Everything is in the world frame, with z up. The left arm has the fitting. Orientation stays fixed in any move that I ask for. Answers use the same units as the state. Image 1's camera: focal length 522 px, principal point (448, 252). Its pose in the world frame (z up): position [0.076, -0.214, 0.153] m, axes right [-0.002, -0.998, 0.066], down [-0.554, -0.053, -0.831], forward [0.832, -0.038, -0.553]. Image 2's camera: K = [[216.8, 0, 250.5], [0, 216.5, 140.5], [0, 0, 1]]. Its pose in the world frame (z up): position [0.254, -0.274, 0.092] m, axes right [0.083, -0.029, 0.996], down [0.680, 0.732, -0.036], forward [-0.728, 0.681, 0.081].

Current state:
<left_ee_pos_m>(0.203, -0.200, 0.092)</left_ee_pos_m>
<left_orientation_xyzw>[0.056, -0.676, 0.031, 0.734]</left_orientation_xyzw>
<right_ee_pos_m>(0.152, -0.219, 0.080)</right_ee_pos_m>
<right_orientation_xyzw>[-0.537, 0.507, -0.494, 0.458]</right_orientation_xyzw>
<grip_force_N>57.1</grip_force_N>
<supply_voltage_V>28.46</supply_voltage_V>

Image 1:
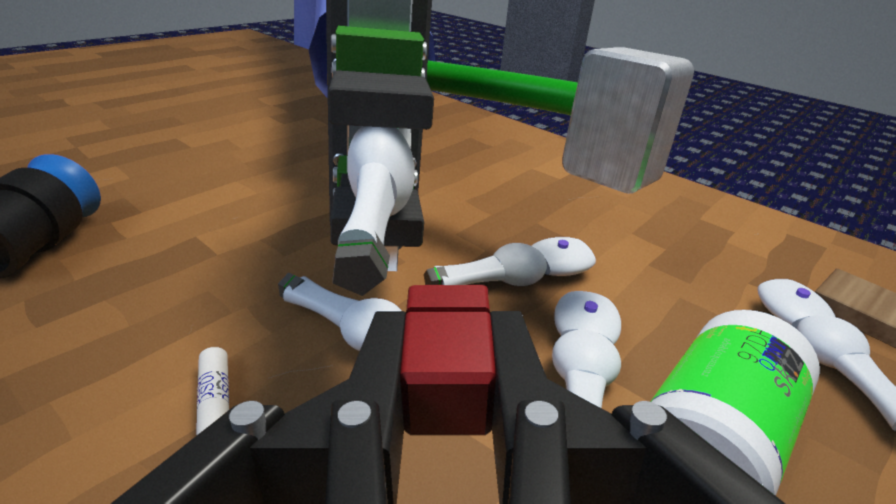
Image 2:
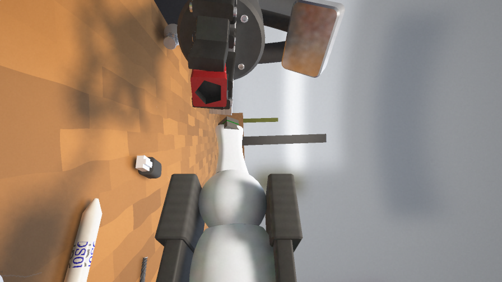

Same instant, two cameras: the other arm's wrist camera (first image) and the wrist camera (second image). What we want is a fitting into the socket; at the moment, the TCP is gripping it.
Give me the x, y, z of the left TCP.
(0.203, -0.200, 0.092)
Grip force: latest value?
57.1 N
